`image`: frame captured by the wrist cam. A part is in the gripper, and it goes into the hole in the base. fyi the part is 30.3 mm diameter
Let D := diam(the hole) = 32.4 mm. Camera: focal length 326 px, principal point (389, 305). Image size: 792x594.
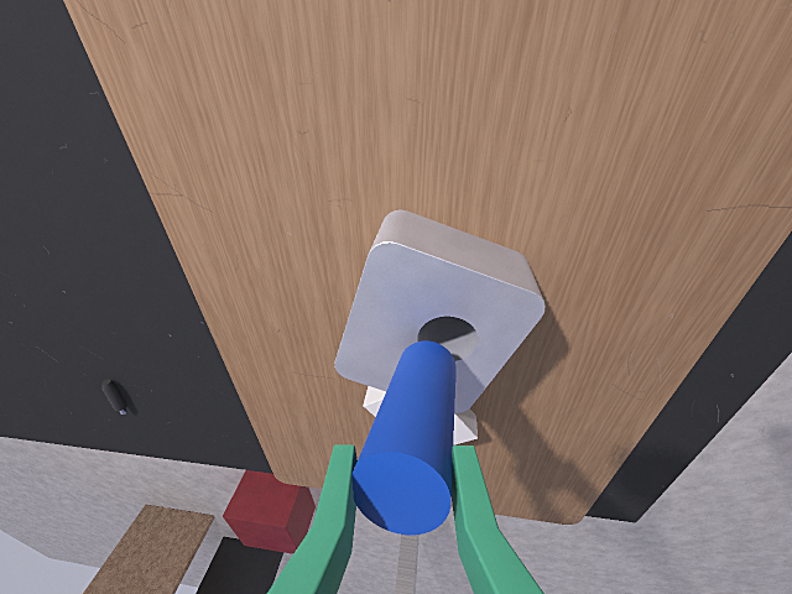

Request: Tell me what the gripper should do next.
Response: Tilt the part's rear end 3° right and 19° away from the camera, pivoting on its leading end. Shift the part 10 mm right and 9 mm towards the camera. Then guide it straight in.

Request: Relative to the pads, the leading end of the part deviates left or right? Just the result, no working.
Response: right
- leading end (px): (427, 367)
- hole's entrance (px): (447, 340)
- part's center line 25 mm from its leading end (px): (421, 392)
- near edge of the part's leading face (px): (428, 341)
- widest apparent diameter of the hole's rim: 61 px
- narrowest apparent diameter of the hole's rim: 45 px
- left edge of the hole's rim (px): (417, 338)
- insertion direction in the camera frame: [0.15, -0.57, 0.81]
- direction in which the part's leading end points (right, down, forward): [0.21, -0.28, 0.94]
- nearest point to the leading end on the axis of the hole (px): (447, 355)
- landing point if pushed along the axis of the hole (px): (428, 351)
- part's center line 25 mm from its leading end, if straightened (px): (424, 405)
